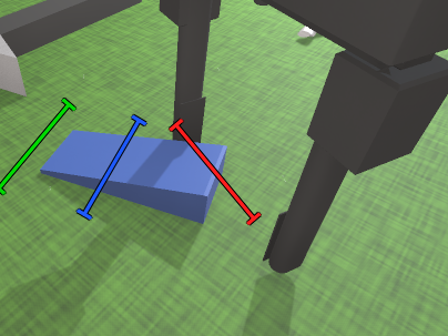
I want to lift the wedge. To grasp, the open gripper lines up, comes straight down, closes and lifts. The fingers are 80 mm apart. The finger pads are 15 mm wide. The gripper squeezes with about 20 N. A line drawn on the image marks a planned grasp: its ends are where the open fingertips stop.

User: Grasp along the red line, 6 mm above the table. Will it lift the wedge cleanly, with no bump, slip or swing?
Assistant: No.
